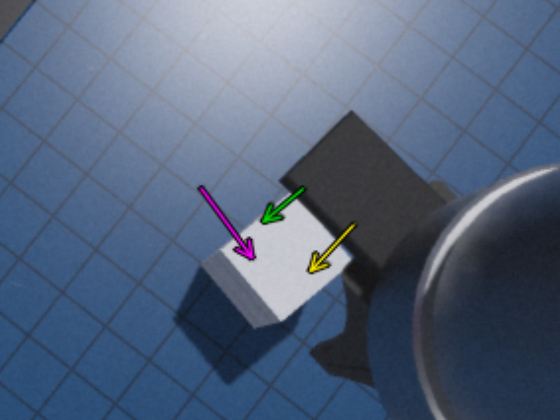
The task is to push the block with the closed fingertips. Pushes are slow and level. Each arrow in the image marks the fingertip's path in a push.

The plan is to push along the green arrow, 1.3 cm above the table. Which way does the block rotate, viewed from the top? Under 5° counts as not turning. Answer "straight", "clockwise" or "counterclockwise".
counterclockwise
